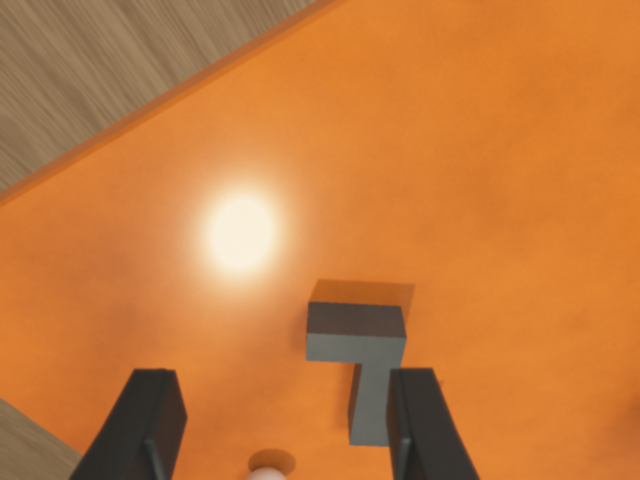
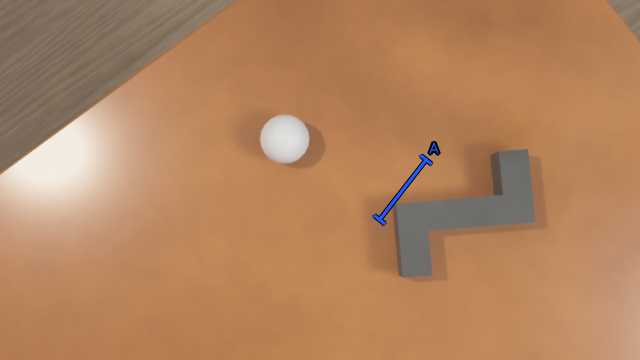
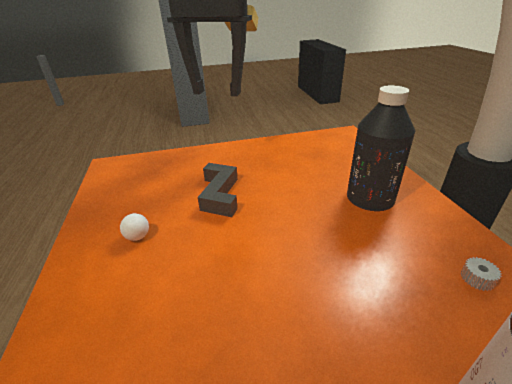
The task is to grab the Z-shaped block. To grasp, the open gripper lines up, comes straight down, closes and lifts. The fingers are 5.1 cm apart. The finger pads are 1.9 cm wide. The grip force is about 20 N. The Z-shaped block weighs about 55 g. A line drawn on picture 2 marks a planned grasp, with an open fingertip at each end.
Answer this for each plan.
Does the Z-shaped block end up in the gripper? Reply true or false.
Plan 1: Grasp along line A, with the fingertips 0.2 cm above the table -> false
